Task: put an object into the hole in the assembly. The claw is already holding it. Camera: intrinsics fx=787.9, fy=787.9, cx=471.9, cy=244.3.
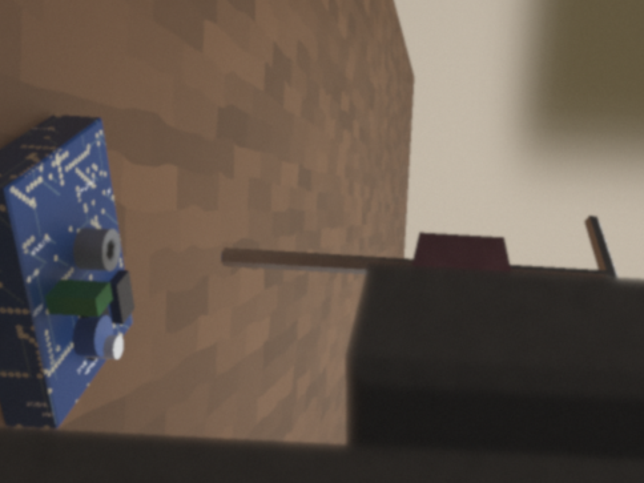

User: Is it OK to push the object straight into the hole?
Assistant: Yes. It's lined up and straight, so guide it straight in.

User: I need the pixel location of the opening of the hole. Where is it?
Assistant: x=111, y=250

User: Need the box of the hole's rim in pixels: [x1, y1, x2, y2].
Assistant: [107, 240, 115, 260]

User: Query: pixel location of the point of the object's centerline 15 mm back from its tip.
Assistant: x=304, y=261

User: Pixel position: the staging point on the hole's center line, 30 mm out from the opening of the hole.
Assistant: x=274, y=259

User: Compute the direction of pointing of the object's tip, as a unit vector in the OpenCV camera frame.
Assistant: [-1.00, -0.06, -0.03]

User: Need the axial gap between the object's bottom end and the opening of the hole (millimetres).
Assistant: 20

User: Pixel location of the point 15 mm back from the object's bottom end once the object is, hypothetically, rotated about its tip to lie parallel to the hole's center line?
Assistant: x=304, y=261

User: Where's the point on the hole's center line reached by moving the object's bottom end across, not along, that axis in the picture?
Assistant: x=223, y=256

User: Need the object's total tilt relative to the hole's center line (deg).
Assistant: 0
